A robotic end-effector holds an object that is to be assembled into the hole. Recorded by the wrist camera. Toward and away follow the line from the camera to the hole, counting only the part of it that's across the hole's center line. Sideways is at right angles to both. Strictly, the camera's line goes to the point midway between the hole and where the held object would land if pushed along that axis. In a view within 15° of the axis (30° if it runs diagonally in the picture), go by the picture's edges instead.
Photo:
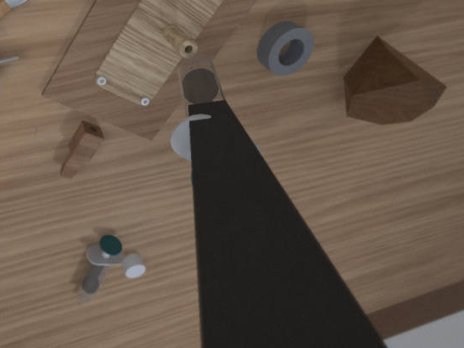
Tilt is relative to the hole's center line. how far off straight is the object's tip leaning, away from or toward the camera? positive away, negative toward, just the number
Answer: +11°

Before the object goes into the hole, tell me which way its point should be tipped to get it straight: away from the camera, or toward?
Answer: Toward

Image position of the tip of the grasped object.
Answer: [191, 55]

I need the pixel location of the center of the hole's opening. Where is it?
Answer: [188, 49]

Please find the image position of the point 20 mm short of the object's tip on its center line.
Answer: [196, 71]

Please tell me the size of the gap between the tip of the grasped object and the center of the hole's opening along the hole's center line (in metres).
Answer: 0.0065

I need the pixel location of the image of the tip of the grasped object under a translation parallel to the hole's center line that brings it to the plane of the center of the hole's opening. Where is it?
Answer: [187, 50]

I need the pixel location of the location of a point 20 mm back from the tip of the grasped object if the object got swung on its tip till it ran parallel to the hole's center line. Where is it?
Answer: [207, 69]
